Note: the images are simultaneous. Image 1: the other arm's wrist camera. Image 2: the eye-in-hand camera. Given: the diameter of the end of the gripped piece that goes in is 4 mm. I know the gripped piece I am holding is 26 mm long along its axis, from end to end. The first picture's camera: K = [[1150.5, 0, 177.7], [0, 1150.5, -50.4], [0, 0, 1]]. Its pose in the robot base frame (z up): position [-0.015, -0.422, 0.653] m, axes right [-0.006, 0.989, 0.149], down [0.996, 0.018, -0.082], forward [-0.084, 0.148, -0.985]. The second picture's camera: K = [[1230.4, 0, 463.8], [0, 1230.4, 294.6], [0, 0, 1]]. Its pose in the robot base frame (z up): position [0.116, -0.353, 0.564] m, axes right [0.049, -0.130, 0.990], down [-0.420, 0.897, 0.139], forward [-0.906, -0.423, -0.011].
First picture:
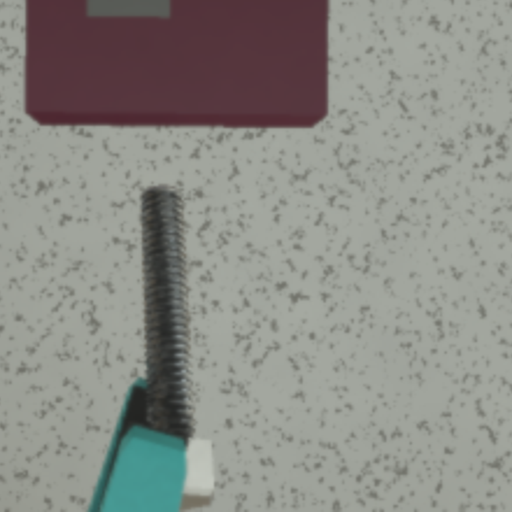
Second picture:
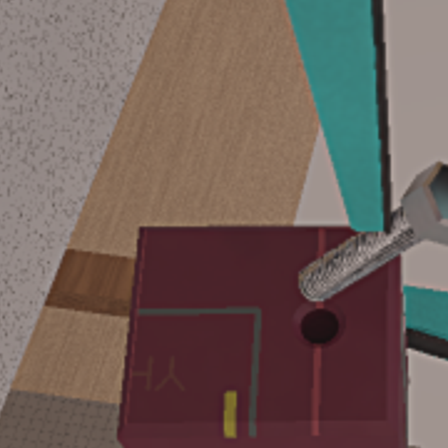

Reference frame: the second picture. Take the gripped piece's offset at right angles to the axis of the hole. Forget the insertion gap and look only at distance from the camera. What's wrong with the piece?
Too far from the camera.
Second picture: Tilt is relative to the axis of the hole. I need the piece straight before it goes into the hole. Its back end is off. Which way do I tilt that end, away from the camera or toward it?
Away from the camera.
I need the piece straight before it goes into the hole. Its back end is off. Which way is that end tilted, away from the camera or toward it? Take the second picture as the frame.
Toward the camera.
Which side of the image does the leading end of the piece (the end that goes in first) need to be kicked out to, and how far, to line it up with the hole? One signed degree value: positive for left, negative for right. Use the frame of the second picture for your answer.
-33.1°
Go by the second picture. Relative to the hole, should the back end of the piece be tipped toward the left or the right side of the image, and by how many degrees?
Toward the left side, 33.1 degrees
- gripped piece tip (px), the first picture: [161, 194]
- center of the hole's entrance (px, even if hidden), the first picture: [178, 118]
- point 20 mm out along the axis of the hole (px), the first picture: [175, 340]
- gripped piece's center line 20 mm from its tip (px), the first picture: [170, 421]
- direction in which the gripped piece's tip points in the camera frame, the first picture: [-0.05, -0.79, 0.62]
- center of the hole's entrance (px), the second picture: [319, 323]
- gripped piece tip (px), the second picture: [313, 284]
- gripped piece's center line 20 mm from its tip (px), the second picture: [419, 218]
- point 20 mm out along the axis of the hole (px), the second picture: [300, 239]
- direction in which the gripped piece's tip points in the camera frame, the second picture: [-0.59, 0.30, 0.75]
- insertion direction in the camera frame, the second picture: [-0.02, 0.42, 0.91]
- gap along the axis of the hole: 6.9 mm
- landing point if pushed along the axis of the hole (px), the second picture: [319, 311]
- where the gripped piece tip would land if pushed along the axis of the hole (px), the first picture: [162, 118]
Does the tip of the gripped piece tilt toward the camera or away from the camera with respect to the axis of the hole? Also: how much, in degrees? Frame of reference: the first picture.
away, 35.0°
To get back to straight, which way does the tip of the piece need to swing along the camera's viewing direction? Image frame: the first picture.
Toward the camera
